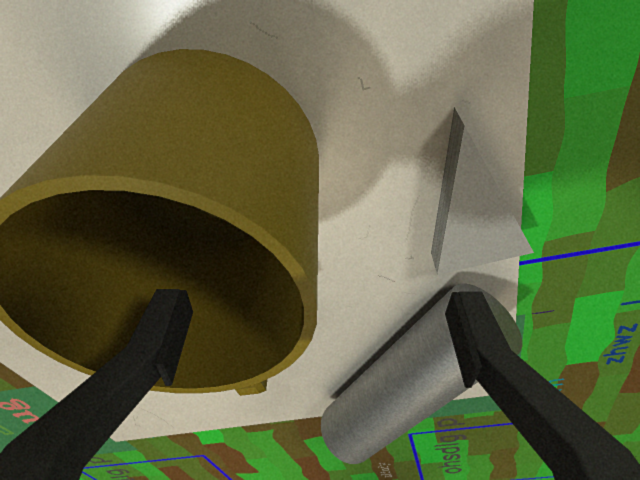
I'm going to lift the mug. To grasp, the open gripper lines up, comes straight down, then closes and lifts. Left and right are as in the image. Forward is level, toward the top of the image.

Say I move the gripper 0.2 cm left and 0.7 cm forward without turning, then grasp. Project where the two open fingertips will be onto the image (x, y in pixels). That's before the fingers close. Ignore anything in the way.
(177, 286) and (444, 288)

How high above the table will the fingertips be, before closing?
6.5 cm

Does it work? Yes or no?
Yes
